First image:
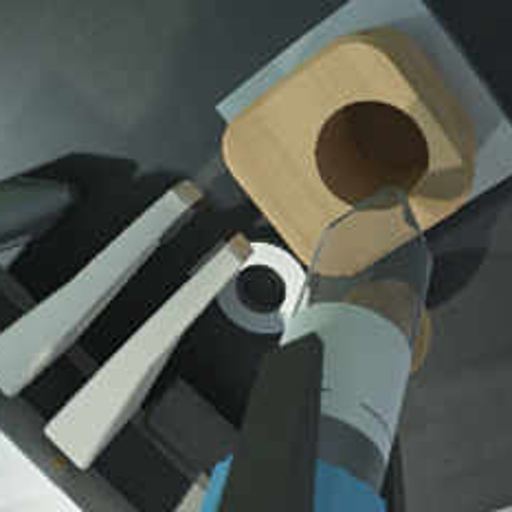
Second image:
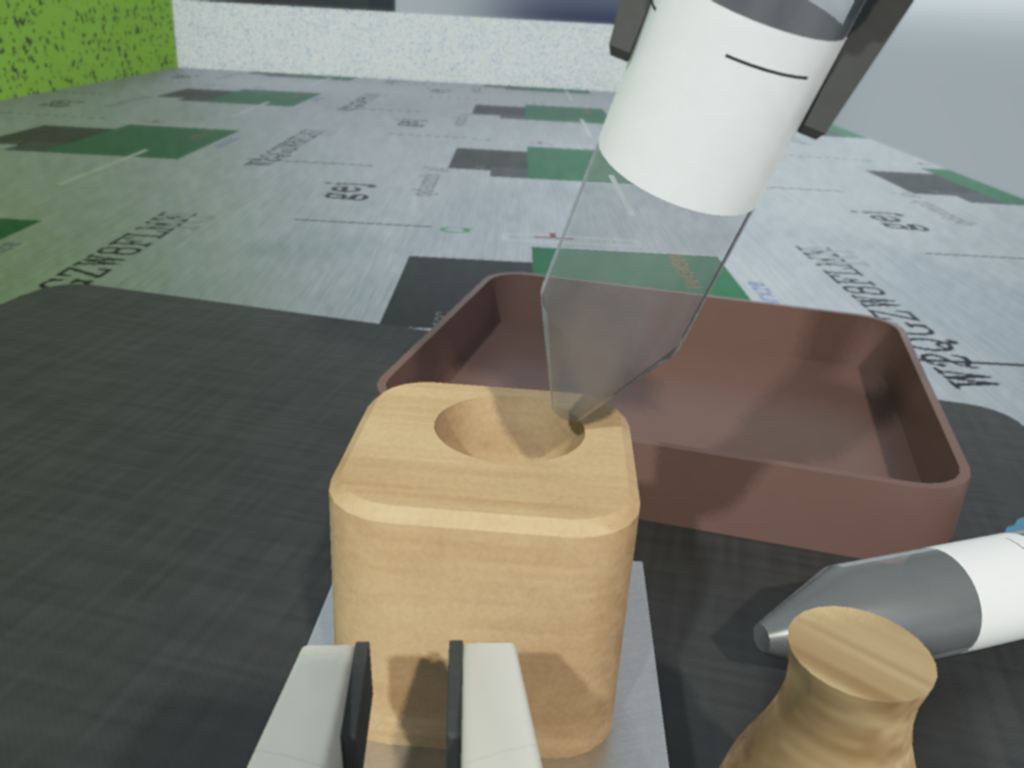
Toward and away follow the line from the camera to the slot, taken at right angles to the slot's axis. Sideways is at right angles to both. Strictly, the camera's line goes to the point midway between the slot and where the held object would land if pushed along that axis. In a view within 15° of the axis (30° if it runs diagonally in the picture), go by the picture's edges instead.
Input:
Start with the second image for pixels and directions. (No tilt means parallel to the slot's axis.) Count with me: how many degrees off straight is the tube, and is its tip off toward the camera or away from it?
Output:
16 degrees, away from the camera.
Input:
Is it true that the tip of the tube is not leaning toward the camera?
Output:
Yes
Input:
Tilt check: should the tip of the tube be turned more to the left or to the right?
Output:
right
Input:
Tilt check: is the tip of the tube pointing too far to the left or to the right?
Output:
left
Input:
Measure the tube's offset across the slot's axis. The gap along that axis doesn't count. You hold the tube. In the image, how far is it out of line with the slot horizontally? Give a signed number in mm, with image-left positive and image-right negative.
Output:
-9.3 mm
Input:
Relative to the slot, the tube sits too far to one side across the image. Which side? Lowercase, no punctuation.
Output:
right
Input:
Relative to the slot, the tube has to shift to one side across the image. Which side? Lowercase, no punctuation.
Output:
left
